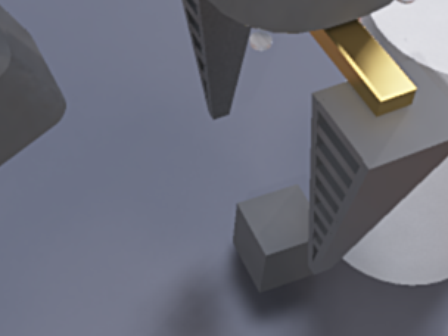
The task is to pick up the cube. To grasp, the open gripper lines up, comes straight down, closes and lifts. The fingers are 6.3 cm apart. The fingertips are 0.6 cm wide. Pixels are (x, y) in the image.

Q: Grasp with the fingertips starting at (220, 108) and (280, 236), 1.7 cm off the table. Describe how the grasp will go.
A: A finger hits the cube on the way in.
